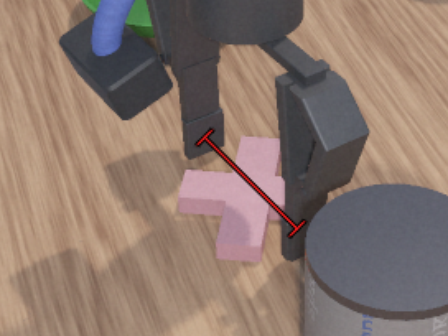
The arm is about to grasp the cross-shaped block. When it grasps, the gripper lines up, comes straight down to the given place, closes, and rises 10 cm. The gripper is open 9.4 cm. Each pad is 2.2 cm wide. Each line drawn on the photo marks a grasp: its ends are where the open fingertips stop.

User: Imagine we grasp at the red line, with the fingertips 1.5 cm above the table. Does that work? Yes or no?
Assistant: No
